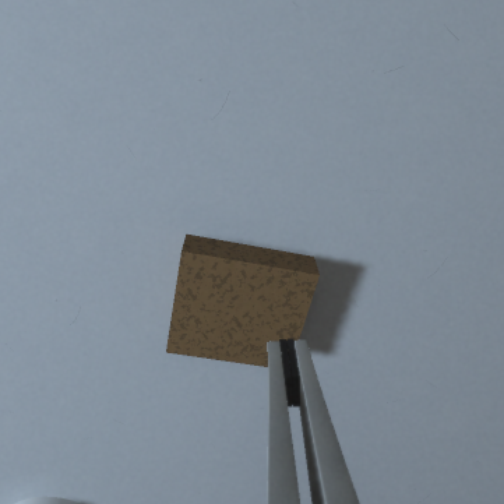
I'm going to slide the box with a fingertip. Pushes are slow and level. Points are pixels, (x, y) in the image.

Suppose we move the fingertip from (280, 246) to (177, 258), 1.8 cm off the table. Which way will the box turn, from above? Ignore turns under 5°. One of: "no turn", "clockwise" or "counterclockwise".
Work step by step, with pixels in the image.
In the image, it goes mostly left.
The center of mass is at (239, 304). Projected to the push's height, it's at (239, 311).
The push's line passes above the center of mass.
Pushing left, above the center of mass, turns it counterclockwise.
Answer: counterclockwise
